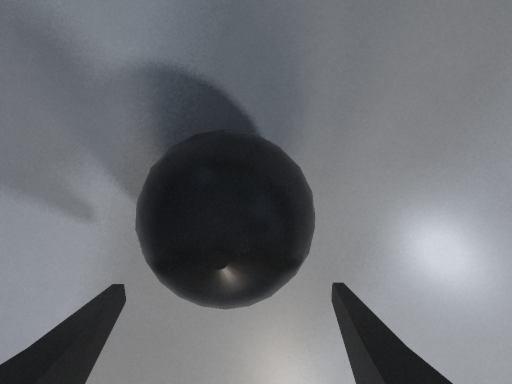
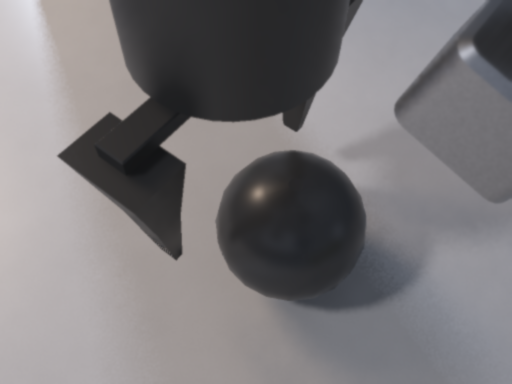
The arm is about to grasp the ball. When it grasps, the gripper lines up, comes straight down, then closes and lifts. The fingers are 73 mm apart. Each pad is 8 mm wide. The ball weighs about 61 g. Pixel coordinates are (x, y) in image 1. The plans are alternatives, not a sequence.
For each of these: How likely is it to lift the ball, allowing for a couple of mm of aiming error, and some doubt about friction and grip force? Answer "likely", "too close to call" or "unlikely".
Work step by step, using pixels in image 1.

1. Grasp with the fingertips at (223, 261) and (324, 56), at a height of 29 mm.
Way in: a finger hits the ball at (205, 298).
Answer: unlikely

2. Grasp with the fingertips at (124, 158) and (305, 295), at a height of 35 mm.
Way in: clear.
The fingers overlap it by 23 mm from their tips.
Width at the pads: 55 mm
Once gripped, the pads press on it about 10° from head-on.
Weight: about 61 g
Center of mass: (227, 217), 3 mm horizontally from the middle of where it's gripped
The pads can hold that.
Answer: likely

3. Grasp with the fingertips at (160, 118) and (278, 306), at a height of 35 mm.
Way in: clear.
The fingers overlap it by 23 mm from their tips.
Width at the pads: 55 mm
Once gripped, the pads press on it about 10° from head-on.
Weight: about 61 g
Center of mass: (227, 217), 1 mm horizontally from the middle of where it's gripped
The pads can hold that.
Answer: likely
